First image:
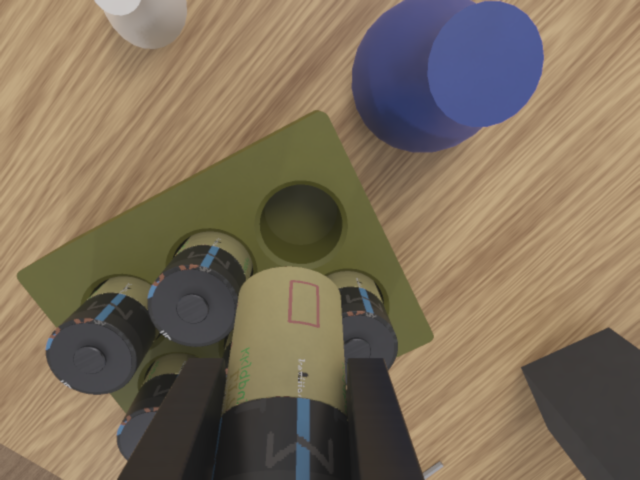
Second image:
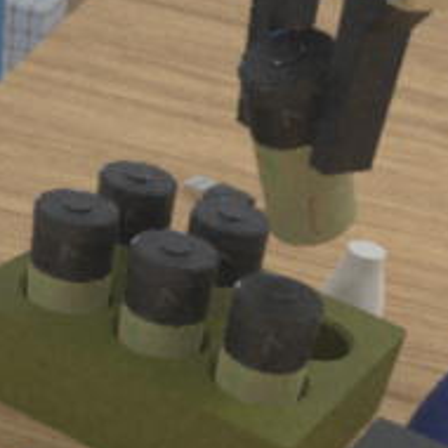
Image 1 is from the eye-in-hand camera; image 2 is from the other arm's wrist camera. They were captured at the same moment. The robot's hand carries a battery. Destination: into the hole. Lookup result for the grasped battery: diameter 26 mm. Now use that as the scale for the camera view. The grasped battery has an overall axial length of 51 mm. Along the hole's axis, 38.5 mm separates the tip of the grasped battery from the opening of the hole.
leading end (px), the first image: (290, 298)
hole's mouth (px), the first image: (301, 226)
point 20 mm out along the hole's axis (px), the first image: (301, 245)
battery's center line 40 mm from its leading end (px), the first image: (282, 466)
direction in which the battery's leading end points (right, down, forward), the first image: [-0.02, -0.71, 0.71]
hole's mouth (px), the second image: (307, 334)
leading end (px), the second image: (313, 217)
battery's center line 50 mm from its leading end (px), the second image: (286, 56)
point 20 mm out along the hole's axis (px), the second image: (324, 277)
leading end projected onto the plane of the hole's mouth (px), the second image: (282, 333)
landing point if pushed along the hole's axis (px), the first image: (292, 249)
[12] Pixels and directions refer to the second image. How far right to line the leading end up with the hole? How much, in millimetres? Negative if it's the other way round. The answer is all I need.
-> 8.1
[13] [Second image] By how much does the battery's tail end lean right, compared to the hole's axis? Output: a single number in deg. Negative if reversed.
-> -20
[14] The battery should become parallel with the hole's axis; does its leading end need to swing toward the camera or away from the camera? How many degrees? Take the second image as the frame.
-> toward, 19 degrees
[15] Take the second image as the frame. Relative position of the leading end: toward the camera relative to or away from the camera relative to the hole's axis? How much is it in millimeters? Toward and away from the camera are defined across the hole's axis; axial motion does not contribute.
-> toward, 3.5 mm
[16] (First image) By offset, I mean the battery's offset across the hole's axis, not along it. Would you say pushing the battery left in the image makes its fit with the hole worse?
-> Yes
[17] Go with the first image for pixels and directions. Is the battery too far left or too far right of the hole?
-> left
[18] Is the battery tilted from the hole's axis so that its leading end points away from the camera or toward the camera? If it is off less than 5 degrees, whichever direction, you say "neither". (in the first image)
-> toward
